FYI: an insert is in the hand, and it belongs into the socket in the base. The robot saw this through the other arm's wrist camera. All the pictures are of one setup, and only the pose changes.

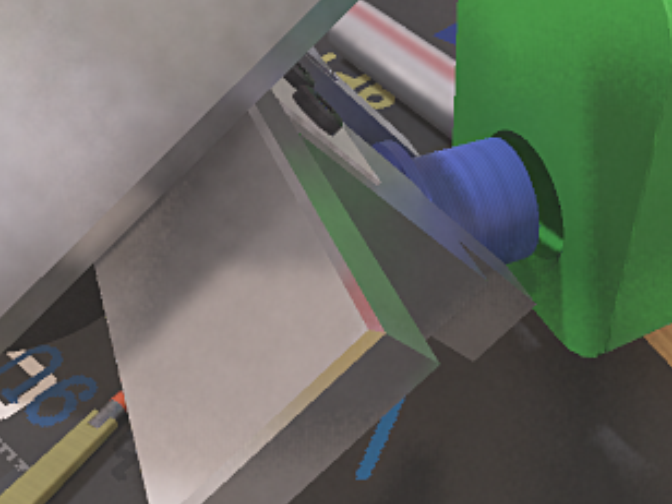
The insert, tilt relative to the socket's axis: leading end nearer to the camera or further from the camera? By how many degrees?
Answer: 2° nearer

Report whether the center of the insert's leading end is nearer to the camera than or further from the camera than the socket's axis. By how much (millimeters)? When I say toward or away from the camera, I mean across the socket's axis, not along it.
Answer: 1.5 mm nearer

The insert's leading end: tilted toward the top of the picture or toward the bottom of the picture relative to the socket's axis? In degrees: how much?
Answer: 1° down

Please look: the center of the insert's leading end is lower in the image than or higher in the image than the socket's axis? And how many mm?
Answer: 1.5 mm higher
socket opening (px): (520, 202)

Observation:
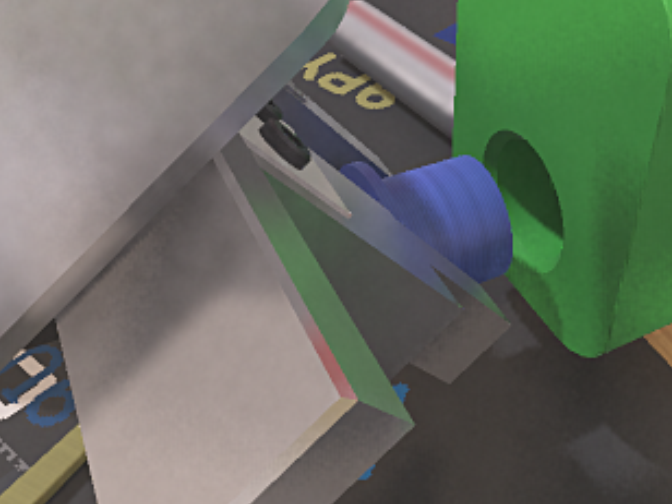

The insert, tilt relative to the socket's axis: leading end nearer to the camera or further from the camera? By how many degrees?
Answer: 0°

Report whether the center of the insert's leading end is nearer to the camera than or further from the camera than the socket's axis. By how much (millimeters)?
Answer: 0.0 mm

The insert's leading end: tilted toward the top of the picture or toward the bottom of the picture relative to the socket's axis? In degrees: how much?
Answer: 0°

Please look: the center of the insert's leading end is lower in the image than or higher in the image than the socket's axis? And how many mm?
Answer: 0.0 mm
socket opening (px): (520, 202)

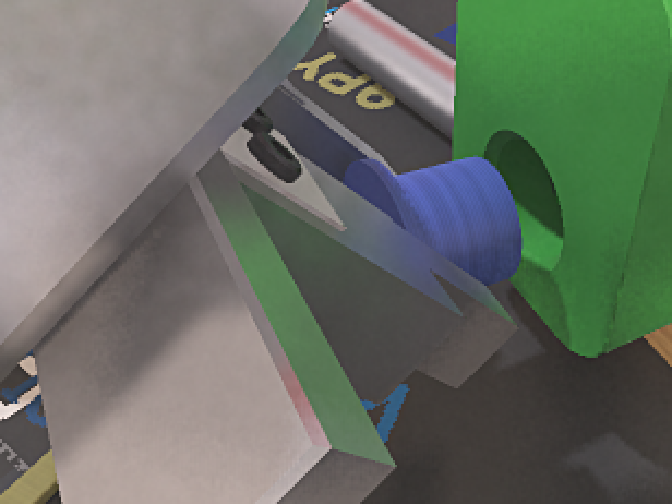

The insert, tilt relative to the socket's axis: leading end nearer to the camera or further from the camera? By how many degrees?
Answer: 2° further

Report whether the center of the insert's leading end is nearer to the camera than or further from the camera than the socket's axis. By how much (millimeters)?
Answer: 1.8 mm nearer

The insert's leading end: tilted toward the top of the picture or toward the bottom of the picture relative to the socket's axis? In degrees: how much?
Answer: 2° down

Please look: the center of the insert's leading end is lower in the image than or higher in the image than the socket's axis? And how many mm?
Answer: 0.8 mm lower
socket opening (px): (520, 202)

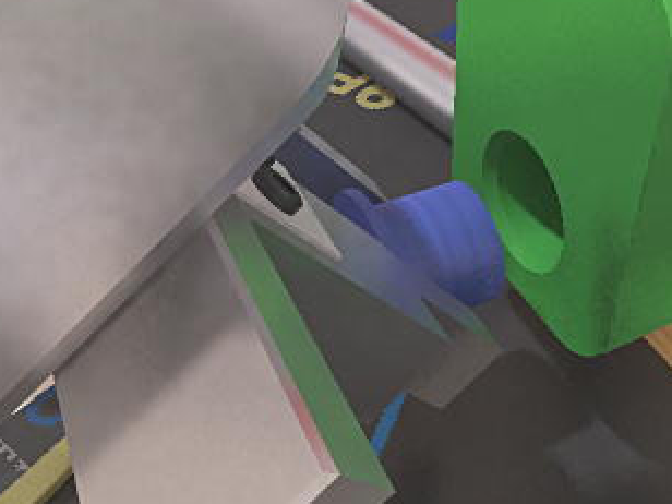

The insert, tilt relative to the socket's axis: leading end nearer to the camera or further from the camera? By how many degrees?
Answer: 0°

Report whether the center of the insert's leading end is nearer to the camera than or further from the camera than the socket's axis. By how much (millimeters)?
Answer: 2.9 mm further

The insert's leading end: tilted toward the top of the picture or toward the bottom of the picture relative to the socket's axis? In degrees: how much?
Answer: 0°

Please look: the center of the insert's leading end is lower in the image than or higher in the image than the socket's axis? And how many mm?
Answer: 3.6 mm lower
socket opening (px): (520, 202)
